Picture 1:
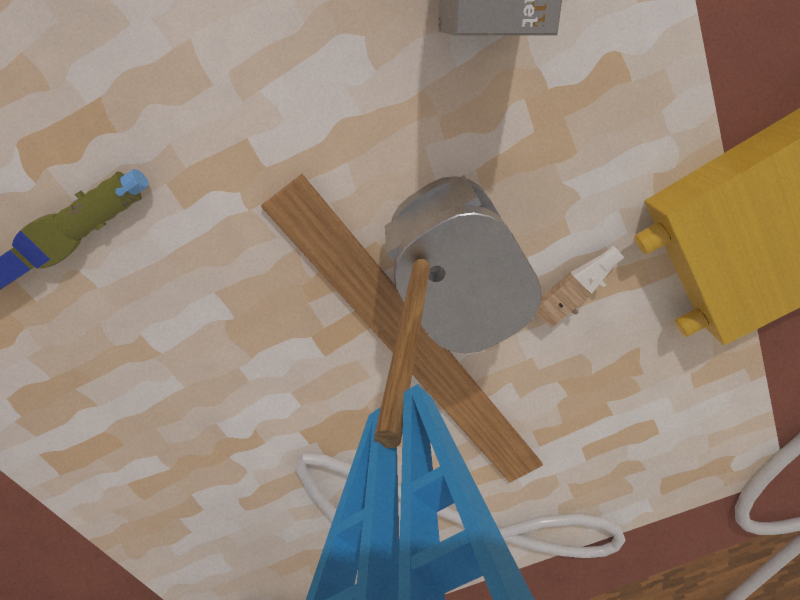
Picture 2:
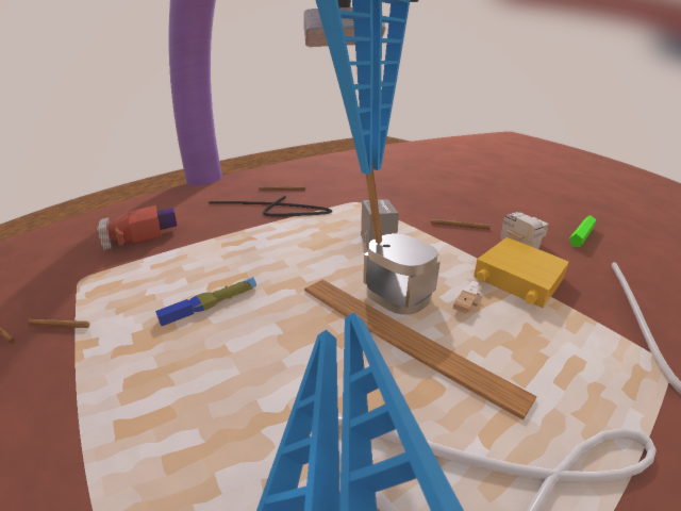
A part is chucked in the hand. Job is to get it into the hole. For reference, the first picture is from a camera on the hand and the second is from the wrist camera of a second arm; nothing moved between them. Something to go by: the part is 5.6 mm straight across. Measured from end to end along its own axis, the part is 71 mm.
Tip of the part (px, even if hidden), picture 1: [422, 263]
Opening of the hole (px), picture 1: [436, 274]
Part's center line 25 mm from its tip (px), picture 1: [413, 309]
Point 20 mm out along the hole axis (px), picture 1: [444, 304]
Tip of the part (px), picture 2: [379, 243]
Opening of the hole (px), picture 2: [386, 245]
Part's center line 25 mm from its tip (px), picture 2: [375, 214]
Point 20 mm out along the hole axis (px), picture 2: [388, 220]
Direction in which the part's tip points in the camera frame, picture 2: [0.17, 0.79, 0.59]
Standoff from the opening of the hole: 0.5 mm
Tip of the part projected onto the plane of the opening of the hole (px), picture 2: [379, 243]
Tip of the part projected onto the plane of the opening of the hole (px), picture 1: [422, 262]
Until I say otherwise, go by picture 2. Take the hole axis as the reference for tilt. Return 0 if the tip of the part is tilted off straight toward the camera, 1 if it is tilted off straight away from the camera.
1
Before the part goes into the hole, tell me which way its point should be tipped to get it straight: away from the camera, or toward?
Toward
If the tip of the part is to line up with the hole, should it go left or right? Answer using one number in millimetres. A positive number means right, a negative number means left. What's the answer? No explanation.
+5.7
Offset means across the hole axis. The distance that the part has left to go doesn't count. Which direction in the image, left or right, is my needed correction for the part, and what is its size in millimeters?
Right, 5.7 mm
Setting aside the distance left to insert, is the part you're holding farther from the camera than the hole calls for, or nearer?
Farther
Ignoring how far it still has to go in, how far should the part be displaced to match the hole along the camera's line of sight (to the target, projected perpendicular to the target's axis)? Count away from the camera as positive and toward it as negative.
-2.7 mm
